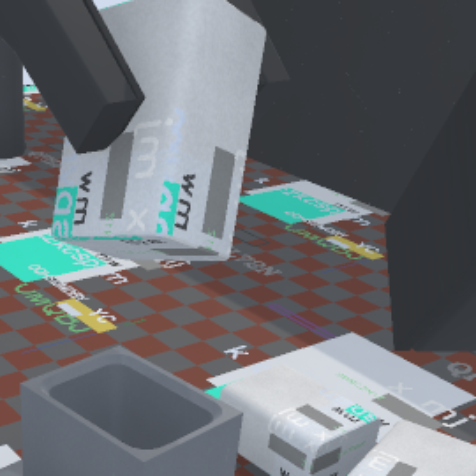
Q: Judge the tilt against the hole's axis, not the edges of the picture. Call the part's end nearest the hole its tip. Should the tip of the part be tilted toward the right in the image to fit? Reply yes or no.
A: yes
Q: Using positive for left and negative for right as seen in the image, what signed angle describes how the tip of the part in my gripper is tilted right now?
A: 6°
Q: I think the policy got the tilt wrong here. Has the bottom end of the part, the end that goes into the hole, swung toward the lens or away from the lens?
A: toward
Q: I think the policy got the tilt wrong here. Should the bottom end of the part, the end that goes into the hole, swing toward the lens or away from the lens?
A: away
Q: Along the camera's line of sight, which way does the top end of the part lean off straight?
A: Away from the camera
